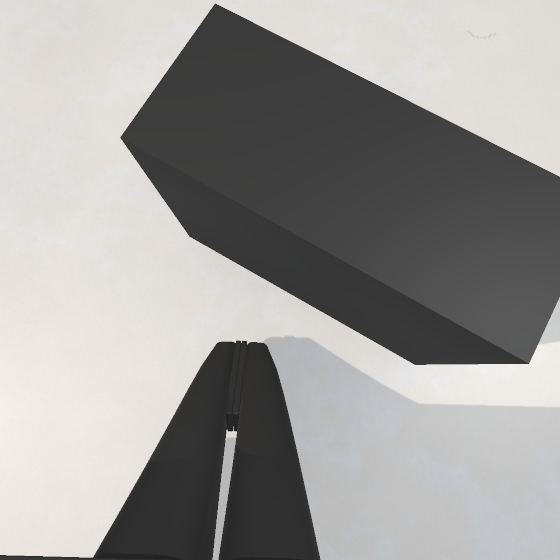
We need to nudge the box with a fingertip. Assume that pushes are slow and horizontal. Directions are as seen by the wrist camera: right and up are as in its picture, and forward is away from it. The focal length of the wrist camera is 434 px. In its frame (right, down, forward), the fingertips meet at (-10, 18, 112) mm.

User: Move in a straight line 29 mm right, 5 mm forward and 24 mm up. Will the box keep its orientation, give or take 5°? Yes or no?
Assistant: No
